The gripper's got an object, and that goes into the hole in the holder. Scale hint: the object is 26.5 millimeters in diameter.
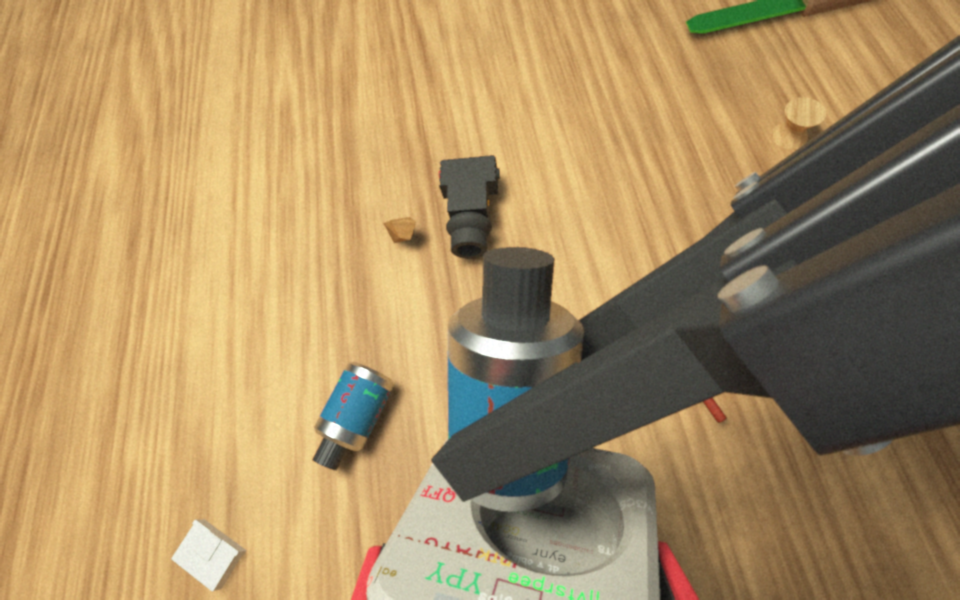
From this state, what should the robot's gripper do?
Move the object 10.0 mm right and 2.9 mm closer to the camera. Then slide it straight in.
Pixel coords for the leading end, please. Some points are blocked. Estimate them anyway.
[507, 471]
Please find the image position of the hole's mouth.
[551, 502]
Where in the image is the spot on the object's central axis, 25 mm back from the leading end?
[512, 376]
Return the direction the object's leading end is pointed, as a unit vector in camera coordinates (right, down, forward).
[-0.02, 0.92, 0.39]
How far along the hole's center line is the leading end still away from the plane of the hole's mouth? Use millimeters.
5.0 mm
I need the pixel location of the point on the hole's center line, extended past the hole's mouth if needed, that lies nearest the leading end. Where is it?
[552, 485]
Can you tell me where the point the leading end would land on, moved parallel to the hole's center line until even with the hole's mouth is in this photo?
[506, 488]
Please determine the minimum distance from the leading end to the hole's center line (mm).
10.4
